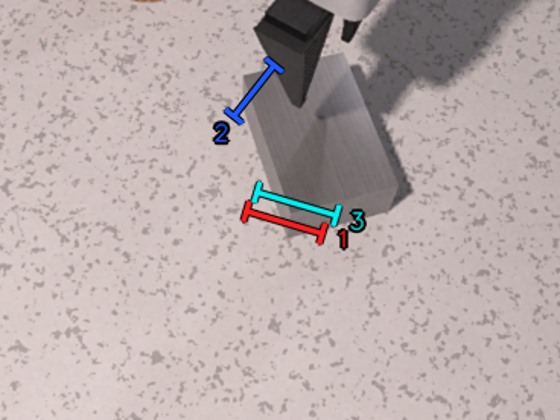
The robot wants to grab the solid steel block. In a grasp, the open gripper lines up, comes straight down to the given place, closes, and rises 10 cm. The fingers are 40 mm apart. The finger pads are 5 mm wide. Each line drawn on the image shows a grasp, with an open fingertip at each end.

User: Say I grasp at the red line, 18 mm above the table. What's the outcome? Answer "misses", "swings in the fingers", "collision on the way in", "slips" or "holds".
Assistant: slips
